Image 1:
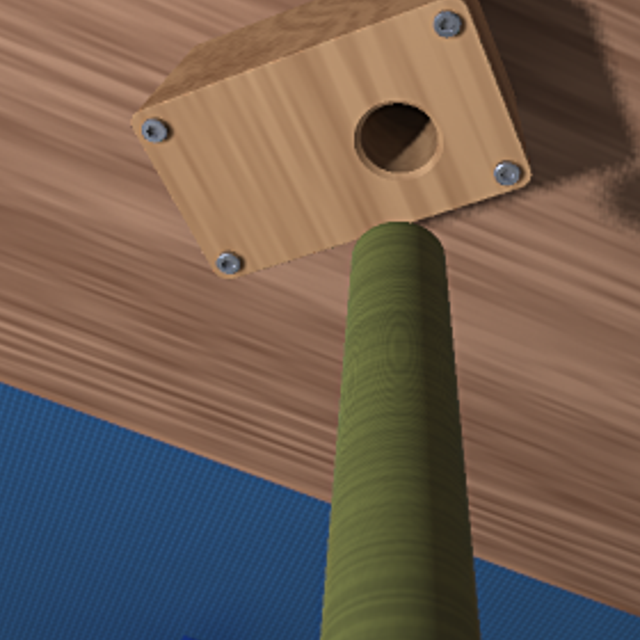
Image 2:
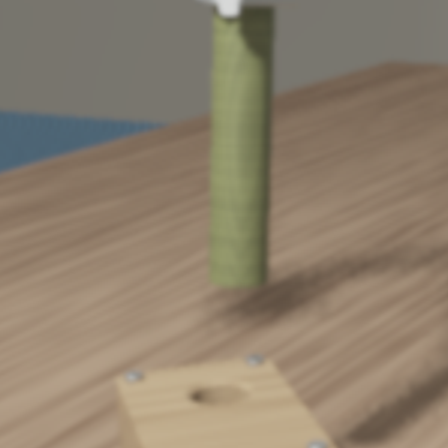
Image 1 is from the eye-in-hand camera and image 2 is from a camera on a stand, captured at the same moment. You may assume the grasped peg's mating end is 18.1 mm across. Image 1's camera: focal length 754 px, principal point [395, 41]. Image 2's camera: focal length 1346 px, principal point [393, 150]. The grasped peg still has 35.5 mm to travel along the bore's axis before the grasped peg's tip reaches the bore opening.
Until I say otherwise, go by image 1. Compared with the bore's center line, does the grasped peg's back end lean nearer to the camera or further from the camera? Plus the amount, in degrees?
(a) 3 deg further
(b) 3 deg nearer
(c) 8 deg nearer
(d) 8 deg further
a

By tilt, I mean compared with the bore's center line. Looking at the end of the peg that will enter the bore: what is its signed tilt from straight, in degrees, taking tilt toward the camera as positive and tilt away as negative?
3°

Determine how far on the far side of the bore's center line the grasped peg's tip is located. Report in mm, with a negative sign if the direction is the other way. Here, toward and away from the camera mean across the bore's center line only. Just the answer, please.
6.8

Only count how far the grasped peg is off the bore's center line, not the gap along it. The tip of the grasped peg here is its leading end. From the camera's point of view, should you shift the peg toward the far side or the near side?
The near side

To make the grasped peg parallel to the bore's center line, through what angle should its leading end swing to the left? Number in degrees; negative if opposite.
-3

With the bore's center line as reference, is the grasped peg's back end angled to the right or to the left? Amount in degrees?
3 deg right
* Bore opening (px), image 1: [398, 141]
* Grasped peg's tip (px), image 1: [398, 260]
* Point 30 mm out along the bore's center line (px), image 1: [390, 212]
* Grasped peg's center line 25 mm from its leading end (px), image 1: [399, 362]
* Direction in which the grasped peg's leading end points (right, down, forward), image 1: [0.00, -0.39, 0.92]
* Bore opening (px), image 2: [219, 392]
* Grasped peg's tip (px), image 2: [238, 280]
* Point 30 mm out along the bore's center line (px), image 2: [215, 299]
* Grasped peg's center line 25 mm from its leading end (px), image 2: [240, 199]
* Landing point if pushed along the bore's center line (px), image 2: [243, 390]
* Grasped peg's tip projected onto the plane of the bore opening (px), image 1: [406, 167]
